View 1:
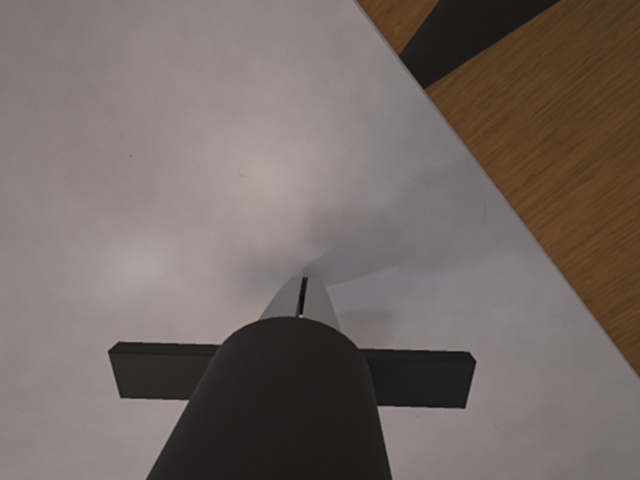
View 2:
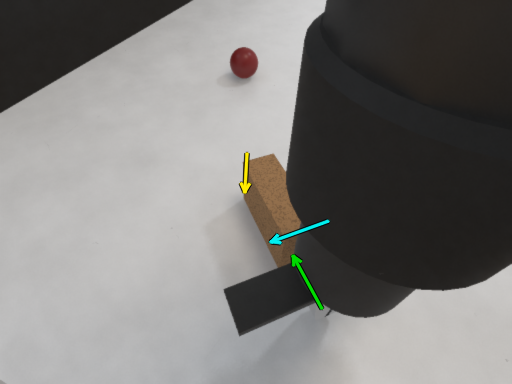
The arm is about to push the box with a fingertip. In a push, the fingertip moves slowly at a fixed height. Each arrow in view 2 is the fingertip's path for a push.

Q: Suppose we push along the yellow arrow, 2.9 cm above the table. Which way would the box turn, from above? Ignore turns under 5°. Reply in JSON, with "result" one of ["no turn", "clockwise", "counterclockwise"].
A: {"result": "counterclockwise"}

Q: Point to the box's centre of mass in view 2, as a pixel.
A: [276, 209]
